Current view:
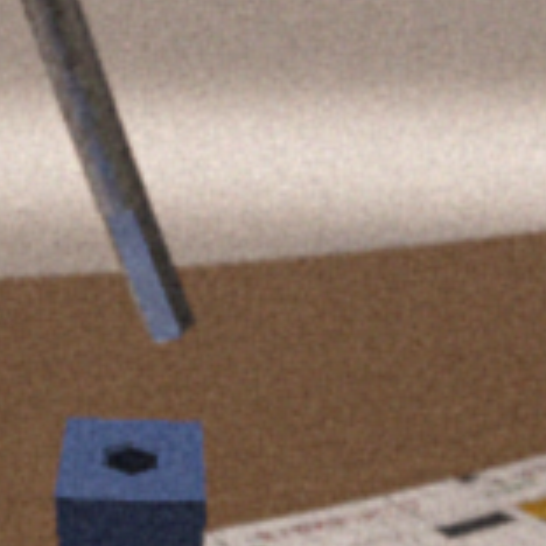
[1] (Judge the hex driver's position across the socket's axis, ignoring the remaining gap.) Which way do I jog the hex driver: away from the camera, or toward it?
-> away
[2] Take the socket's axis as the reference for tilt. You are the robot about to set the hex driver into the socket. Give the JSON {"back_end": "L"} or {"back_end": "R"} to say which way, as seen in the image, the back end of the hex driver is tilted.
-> {"back_end": "L"}
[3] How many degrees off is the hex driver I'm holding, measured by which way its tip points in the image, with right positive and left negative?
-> 20°
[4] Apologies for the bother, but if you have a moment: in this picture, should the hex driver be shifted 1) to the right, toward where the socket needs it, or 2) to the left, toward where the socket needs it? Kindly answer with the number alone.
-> 2
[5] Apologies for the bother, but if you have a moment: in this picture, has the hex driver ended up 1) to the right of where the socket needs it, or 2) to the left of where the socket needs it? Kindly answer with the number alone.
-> 1
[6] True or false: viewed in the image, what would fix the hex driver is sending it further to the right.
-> False
